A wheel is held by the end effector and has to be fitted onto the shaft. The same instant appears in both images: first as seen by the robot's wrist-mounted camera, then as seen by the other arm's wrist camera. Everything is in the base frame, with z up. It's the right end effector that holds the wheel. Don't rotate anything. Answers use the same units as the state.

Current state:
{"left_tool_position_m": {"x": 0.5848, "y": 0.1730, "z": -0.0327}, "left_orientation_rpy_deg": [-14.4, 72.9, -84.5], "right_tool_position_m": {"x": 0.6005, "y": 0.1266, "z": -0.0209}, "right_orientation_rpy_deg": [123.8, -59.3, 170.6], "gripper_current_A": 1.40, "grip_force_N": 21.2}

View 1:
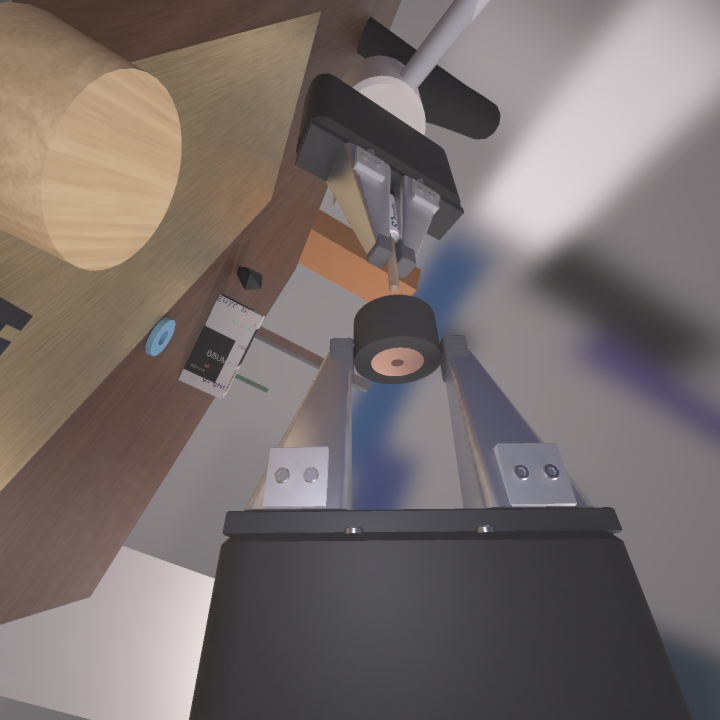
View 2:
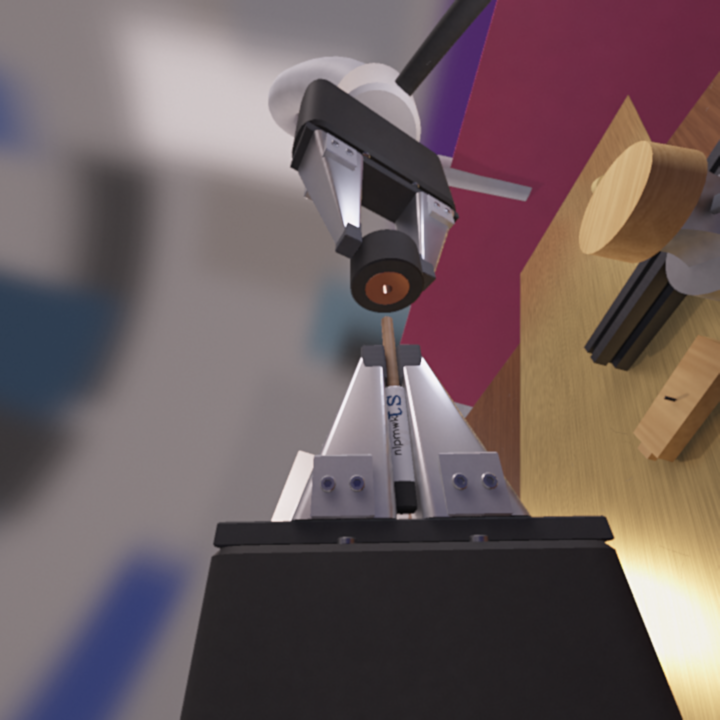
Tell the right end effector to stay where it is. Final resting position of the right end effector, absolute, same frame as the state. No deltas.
{"x": 0.6005, "y": 0.1266, "z": -0.0209}
